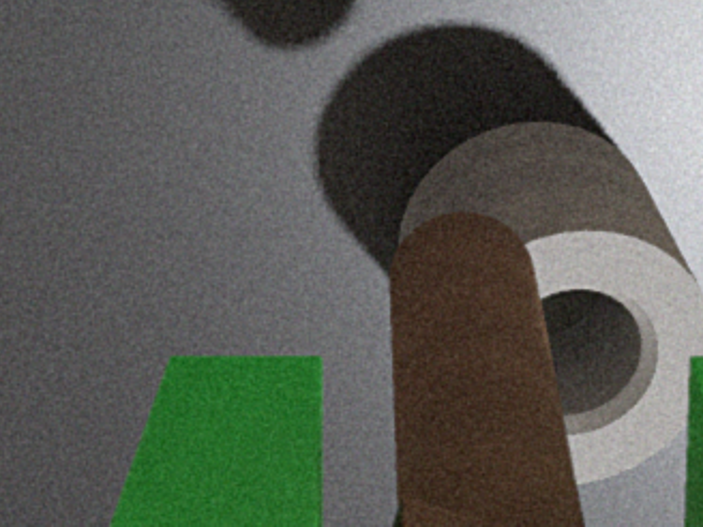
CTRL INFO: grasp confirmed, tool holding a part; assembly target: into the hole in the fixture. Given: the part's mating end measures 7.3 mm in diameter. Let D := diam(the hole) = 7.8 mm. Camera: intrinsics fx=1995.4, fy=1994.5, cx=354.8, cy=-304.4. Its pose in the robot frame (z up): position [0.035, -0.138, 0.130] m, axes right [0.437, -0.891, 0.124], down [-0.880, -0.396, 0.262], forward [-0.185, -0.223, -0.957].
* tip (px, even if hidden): (461, 276)
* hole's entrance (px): (574, 360)
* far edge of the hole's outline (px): (595, 418)
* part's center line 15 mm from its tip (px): (480, 434)
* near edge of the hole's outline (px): (553, 301)
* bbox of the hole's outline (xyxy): [503, 296, 645, 423]
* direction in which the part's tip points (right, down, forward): [0.00, -0.17, 0.99]
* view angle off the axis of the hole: 36 degrees
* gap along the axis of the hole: 3.6 mm
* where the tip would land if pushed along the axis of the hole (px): (449, 239)
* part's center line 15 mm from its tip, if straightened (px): (522, 463)
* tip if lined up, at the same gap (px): (590, 400)
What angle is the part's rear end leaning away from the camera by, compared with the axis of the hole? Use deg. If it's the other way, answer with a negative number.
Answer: -8
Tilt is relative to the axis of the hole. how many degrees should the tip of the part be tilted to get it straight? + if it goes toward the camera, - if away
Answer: +8°
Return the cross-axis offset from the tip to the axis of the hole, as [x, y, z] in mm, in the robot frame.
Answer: [-3.9, -9.6, 0.0]
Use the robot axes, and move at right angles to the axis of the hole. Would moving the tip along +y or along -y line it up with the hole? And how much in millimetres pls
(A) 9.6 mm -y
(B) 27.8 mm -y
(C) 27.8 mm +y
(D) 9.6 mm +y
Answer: A
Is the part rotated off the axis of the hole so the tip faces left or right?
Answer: right
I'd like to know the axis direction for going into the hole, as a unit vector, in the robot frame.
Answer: [0.00, 0.00, -1.00]
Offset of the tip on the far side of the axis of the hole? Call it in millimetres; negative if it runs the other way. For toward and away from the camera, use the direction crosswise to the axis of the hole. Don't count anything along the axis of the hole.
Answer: -9.6
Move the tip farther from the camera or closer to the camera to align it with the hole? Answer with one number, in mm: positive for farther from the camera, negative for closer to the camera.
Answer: +9.6
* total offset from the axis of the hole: 10.4 mm
